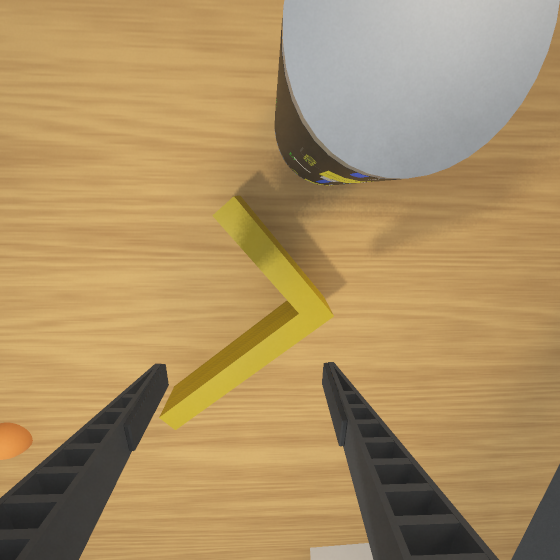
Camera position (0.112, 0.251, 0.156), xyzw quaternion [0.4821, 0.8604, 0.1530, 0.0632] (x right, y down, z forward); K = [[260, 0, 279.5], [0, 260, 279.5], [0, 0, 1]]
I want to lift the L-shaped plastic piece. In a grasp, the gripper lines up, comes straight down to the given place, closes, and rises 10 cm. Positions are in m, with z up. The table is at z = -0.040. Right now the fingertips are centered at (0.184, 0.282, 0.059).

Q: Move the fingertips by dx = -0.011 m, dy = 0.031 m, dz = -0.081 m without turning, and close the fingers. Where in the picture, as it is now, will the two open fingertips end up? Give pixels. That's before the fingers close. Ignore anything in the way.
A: (251, 309) and (342, 309)

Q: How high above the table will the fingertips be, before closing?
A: 0.018 m

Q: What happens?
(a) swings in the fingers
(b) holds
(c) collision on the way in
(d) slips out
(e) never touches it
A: b

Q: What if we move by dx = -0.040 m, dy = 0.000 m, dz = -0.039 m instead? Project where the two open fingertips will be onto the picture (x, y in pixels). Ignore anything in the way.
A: (225, 273) and (350, 273)

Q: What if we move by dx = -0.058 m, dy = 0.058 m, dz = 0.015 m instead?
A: (363, 355) and (539, 353)

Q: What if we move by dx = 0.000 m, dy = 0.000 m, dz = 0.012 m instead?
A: (156, 394) and (328, 392)

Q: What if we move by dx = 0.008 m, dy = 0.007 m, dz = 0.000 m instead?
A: (175, 393) and (325, 391)
